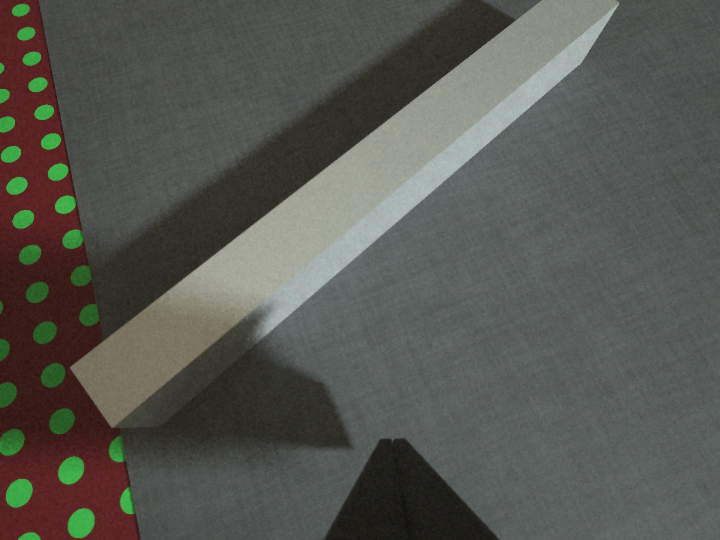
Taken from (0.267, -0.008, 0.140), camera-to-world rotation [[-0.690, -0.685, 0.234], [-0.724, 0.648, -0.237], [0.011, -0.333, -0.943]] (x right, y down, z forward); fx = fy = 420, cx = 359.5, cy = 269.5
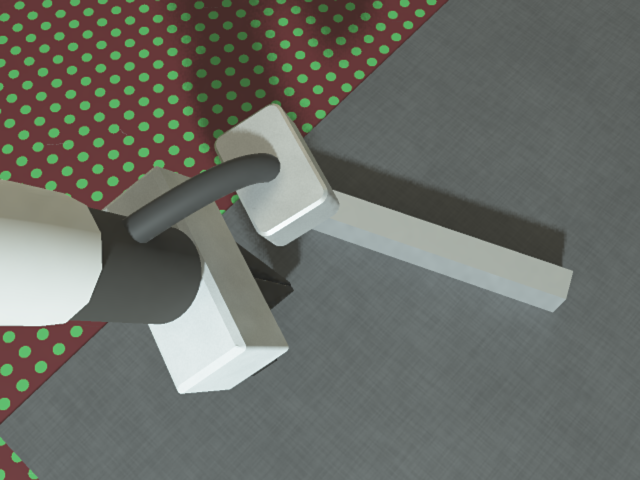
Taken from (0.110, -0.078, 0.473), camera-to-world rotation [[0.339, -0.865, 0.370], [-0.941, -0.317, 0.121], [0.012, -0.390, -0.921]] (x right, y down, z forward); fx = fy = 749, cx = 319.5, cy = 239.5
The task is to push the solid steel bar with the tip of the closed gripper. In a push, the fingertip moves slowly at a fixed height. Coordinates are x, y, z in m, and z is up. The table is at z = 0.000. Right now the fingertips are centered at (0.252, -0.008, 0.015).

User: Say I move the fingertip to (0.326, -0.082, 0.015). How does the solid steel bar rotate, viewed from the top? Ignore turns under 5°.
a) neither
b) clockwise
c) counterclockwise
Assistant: a

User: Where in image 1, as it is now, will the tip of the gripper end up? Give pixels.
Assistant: (391, 138)

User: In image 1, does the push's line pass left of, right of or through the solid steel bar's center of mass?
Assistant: Through it

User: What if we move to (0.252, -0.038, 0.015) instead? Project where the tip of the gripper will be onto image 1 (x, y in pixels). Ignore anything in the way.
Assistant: (467, 382)

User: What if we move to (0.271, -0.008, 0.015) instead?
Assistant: (343, 408)

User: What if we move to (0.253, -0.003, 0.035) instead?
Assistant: (382, 484)
